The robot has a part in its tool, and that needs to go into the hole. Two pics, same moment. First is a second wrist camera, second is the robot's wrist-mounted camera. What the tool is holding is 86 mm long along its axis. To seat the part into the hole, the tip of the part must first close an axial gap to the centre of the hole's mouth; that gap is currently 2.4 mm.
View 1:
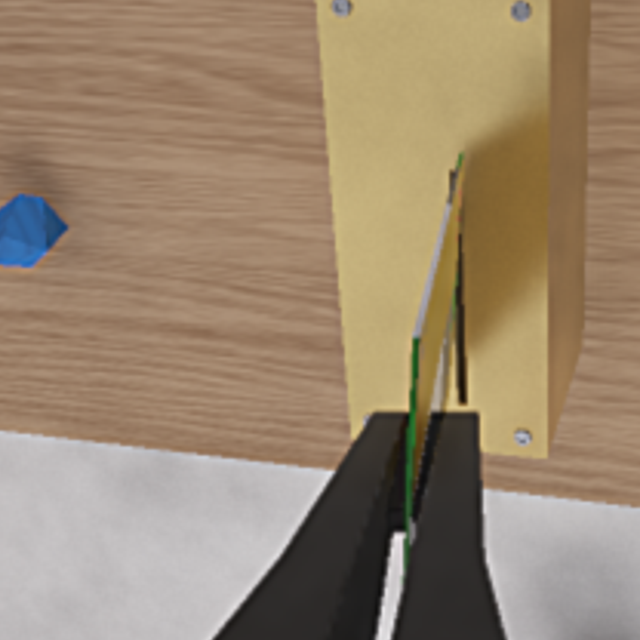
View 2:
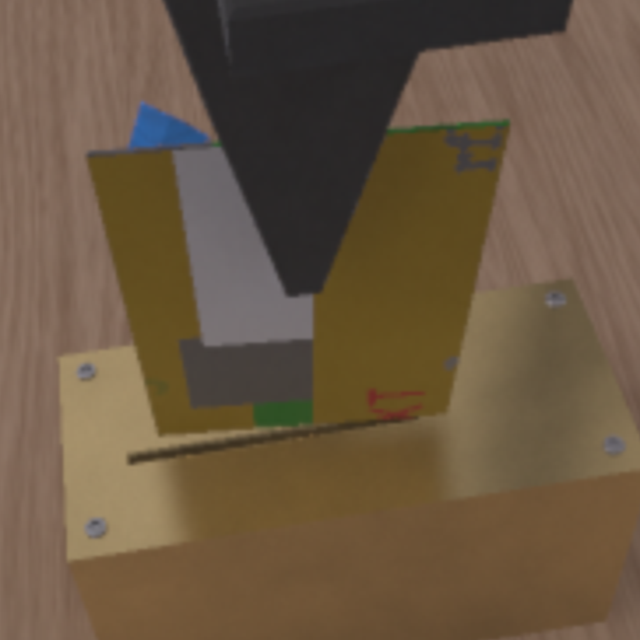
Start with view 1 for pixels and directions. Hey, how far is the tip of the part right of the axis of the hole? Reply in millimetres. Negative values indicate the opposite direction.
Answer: -0.1
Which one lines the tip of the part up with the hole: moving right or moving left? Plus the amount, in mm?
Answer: Right, 0.1 mm
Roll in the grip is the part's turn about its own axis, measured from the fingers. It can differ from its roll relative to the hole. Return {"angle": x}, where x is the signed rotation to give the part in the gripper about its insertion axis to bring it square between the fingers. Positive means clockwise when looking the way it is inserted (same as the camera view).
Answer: {"angle": -5}
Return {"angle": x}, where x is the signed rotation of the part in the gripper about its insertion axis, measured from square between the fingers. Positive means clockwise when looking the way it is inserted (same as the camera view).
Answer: {"angle": 5}
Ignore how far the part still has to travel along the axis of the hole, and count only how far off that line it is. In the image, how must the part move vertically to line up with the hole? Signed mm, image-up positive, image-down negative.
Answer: -5.4 mm
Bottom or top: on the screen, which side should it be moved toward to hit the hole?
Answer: bottom
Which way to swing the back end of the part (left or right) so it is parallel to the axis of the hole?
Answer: Left
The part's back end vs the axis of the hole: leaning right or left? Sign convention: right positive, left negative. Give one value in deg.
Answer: 11
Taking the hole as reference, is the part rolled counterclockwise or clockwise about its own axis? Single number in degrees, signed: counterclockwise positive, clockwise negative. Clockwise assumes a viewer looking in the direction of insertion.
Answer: -5
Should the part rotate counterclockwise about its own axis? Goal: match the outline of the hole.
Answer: Yes
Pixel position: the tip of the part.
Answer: [454, 274]
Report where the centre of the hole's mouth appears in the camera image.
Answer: [459, 293]
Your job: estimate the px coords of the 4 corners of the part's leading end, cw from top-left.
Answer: [459, 158], [463, 158], [450, 380], [446, 380]
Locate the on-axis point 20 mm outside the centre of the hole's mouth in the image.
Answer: [433, 333]
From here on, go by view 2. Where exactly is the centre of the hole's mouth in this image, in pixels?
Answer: [274, 436]
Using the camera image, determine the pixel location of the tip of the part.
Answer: [302, 423]
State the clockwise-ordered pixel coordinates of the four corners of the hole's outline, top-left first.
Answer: [132, 454], [413, 410], [416, 417], [133, 462]
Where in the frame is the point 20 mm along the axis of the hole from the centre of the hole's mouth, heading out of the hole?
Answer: [267, 371]
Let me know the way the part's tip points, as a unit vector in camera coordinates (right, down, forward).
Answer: [0.03, 0.51, 0.86]
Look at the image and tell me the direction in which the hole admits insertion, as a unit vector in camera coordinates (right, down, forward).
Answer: [0.07, 0.65, 0.75]
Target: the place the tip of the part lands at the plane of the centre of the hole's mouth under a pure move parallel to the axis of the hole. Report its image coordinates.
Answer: [303, 431]
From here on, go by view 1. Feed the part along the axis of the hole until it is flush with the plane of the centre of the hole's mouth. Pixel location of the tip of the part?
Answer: [457, 270]
